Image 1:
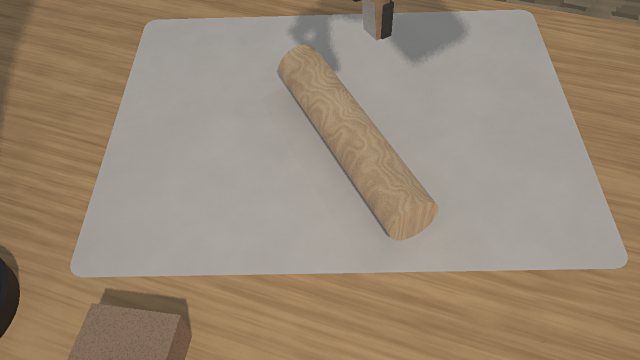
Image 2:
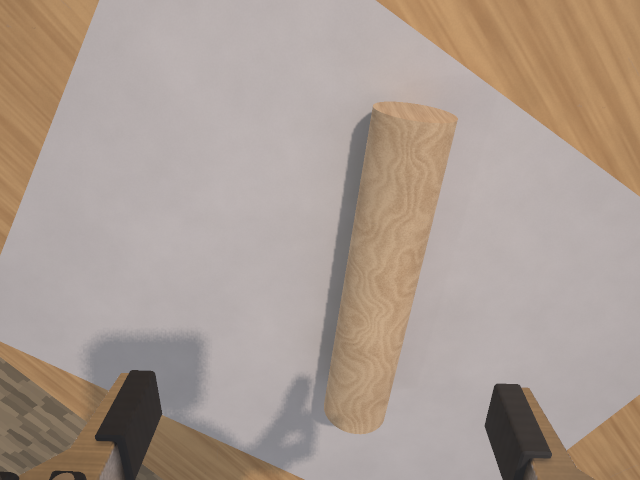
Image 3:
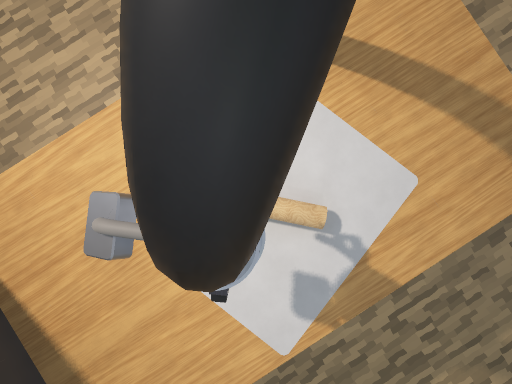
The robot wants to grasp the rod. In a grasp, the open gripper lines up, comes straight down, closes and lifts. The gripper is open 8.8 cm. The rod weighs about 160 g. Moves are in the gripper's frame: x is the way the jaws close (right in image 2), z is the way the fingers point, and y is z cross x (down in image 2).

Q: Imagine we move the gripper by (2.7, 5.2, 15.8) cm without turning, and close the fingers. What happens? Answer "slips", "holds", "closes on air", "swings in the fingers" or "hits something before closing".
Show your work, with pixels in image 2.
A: Open fingertips: (299, 266) and (445, 271)
Their height above the table: 0.4 cm
Way in: clear.
The fingers overlap it by 3.7 cm from their tips.
Width at the pads: 4.2 cm
Once gripped, the pads press on it about 5° from head-on.
Weight: about 160 g
Center of mass: (379, 284), 0.1 cm horizontally from the middle of where it's gripped
The pads can hold that.
Answer: holds
